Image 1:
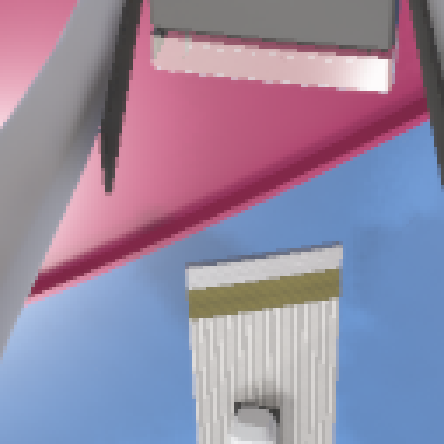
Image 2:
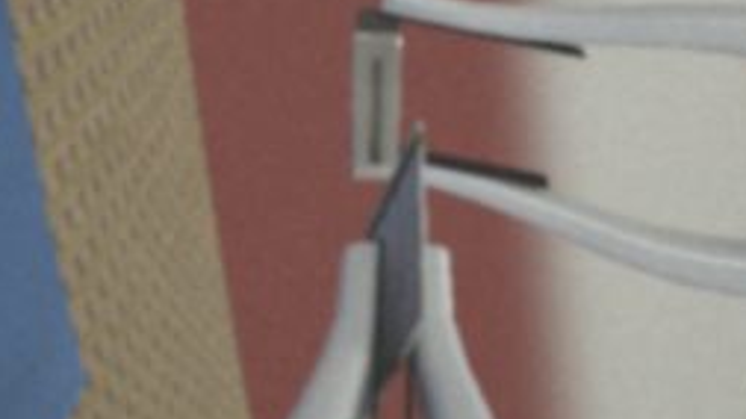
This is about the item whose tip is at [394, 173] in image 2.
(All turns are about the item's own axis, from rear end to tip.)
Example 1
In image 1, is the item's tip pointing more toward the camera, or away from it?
toward
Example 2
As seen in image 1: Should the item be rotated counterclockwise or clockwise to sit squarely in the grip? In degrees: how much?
clockwise, 23°
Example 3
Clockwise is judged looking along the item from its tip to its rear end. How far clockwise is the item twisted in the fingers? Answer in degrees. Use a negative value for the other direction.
-23
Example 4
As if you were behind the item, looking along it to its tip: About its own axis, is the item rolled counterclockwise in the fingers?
no
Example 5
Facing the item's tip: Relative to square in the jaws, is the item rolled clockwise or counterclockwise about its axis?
counterclockwise
